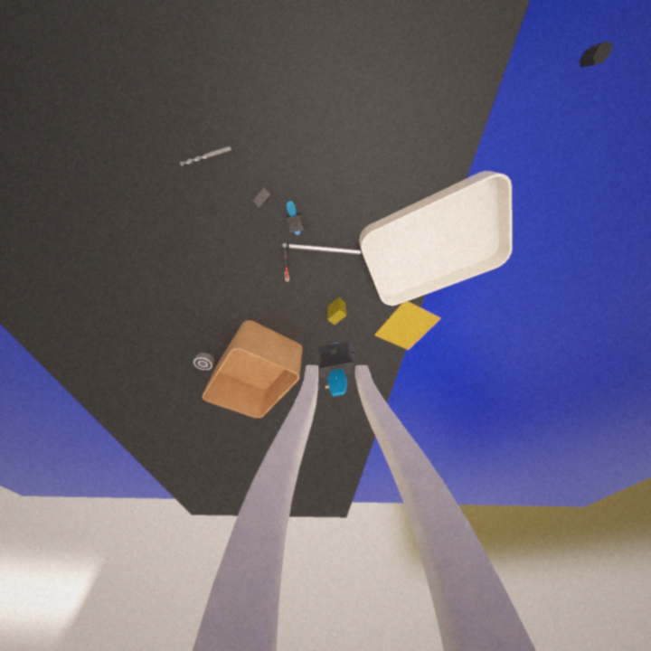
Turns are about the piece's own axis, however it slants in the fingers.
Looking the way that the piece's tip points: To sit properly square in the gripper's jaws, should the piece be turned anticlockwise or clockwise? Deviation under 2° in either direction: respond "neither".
Clockwise

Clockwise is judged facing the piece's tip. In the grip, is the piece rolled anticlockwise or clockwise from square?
Clockwise

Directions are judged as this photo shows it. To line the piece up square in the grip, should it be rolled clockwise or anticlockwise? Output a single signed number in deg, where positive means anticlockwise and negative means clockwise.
-16
